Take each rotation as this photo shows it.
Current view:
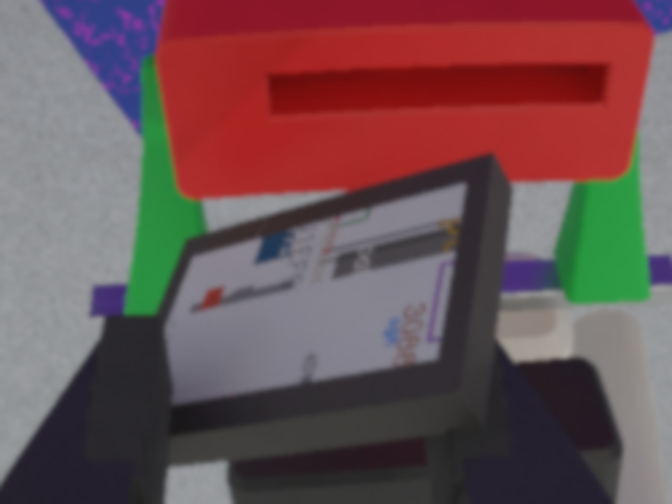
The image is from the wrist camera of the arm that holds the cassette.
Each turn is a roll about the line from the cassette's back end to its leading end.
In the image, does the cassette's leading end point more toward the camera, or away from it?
away

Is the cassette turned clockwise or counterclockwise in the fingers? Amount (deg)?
31 degrees counterclockwise
